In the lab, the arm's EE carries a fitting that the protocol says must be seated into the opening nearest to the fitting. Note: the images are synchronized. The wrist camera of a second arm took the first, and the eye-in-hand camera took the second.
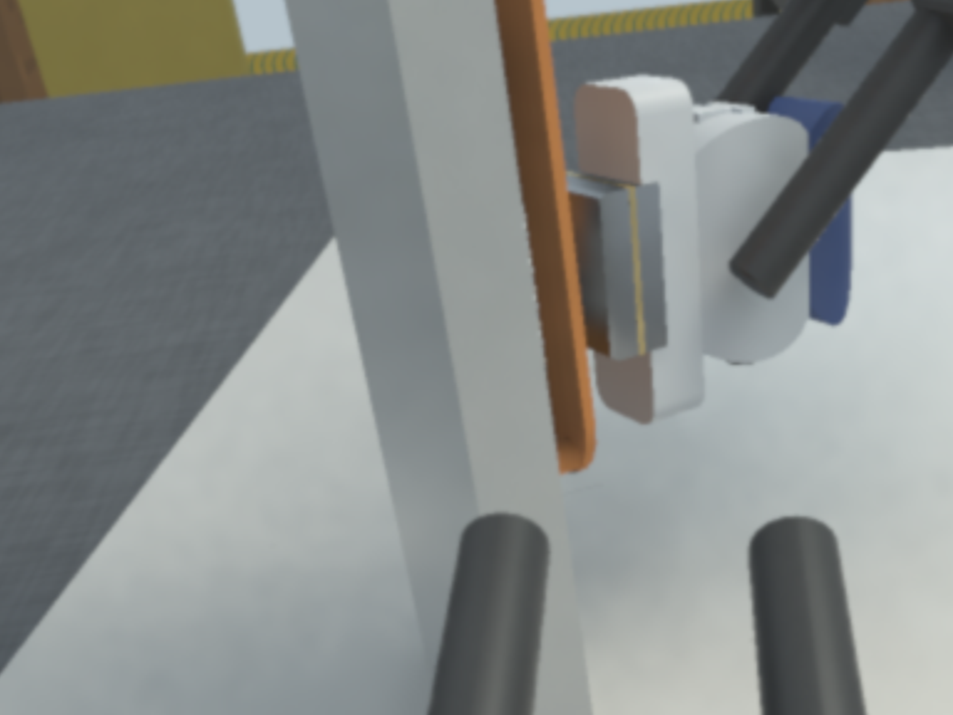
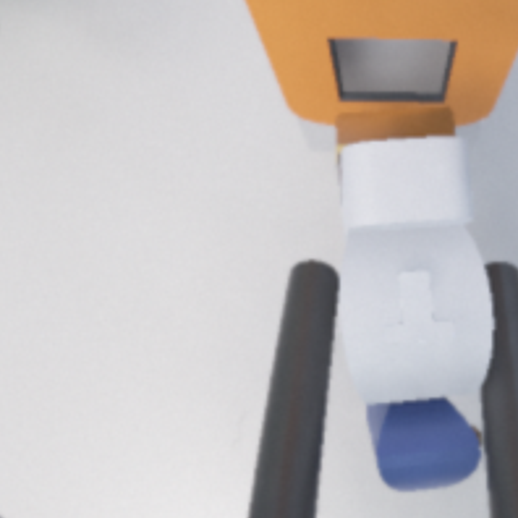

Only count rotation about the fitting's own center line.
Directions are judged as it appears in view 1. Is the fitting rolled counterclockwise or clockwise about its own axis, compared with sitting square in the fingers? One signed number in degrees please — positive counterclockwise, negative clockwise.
5
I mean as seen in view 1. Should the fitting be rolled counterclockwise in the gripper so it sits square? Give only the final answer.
no
